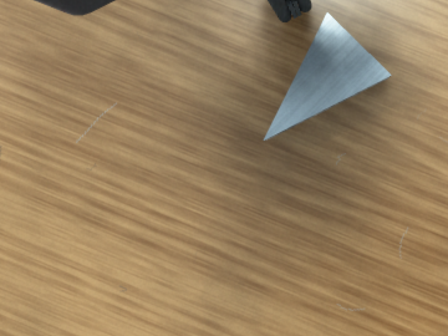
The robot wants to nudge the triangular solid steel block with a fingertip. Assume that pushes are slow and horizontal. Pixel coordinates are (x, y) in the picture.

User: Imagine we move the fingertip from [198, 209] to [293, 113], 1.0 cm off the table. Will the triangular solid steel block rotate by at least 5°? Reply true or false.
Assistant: false
